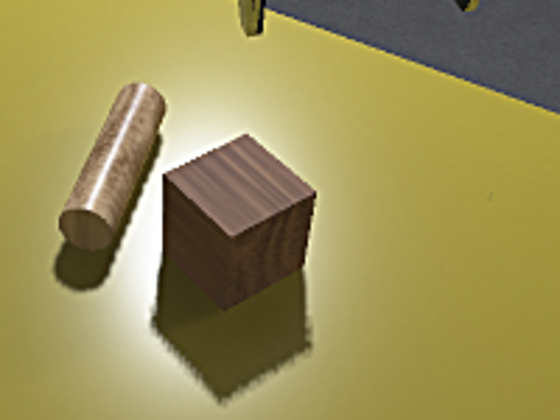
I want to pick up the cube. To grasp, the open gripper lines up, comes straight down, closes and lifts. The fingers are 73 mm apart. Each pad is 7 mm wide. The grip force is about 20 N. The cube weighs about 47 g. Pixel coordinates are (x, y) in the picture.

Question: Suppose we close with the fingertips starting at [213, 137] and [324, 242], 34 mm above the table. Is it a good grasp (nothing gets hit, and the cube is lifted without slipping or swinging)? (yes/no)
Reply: yes
